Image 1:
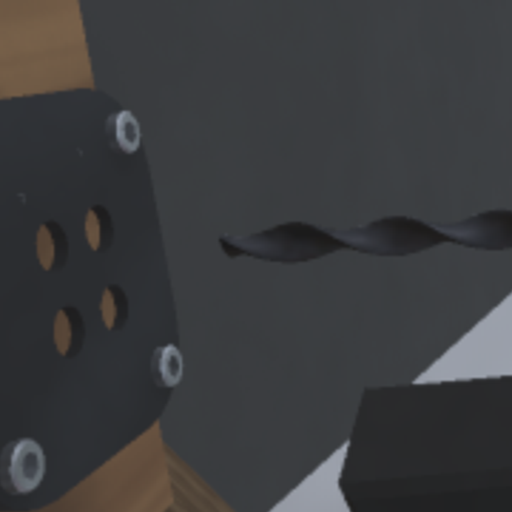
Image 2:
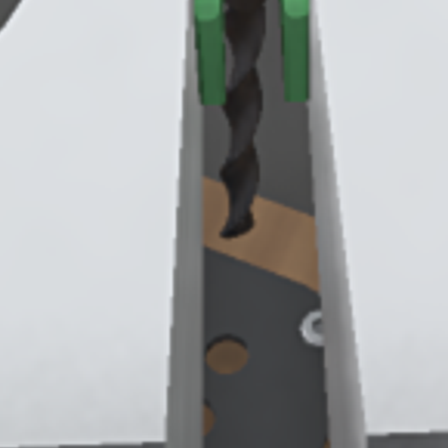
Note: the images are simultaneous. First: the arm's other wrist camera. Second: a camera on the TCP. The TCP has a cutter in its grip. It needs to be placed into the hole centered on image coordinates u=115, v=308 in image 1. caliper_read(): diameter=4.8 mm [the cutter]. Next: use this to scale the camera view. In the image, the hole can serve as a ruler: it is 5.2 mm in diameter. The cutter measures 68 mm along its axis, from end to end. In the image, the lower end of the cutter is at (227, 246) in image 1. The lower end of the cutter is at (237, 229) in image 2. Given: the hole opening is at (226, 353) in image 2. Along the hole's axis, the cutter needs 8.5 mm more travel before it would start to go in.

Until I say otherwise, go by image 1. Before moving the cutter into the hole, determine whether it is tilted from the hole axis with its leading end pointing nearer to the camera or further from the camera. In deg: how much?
1° nearer
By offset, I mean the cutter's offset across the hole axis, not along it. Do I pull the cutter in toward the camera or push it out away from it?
Pull it in toward the camera, 9.8 mm.
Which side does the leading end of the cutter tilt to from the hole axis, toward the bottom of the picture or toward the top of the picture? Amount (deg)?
3° up
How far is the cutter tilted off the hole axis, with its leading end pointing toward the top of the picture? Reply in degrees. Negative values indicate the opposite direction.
3
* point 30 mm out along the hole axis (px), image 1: (388, 278)
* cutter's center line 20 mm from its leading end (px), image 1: (398, 235)
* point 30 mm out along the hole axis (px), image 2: (216, 183)
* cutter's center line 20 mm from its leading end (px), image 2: (240, 115)
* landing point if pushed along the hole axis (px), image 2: (239, 273)
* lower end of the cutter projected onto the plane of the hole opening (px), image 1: (156, 253)
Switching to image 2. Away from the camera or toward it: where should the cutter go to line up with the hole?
Toward it
